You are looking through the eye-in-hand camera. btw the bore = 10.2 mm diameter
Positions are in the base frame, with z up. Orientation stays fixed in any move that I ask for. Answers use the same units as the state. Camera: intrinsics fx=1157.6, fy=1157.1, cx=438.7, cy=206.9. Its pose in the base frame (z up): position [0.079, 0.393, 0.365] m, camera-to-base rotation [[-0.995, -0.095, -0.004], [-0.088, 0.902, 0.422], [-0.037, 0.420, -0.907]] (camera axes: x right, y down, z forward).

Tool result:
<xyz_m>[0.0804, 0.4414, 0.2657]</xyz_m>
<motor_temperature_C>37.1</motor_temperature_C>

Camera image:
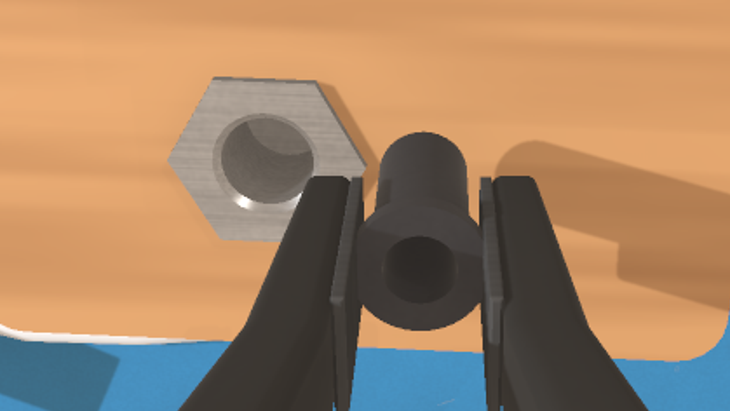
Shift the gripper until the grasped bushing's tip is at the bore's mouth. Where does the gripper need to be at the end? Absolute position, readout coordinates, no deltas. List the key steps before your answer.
Now at [0.0804, 0.4414, 0.2657]
Move by [0.0172, 0.0032, -0.0056]
x: 0.0804 + 0.0172 = 0.0976
y: 0.4414 + 0.0032 = 0.4446
z: 0.2657 - 0.0056 = 0.2601
Answer: [0.0976, 0.4446, 0.2601]
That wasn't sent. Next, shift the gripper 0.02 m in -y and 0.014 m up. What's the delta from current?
[0.0000, -0.0200, 0.0140]
